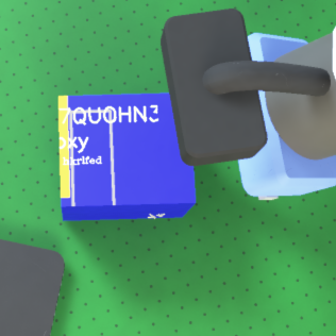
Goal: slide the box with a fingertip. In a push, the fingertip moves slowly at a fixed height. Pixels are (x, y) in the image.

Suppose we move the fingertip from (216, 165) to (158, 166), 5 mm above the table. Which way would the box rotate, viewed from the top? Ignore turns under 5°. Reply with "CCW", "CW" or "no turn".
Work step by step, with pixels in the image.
In the image, it goes mostly left.
The center of mass is at (123, 159). Projected to the push's height, it's at (120, 167).
The push's line passes through the center of mass.
Pushing left, through the center of mass, slides it with almost no turn.
Answer: no turn
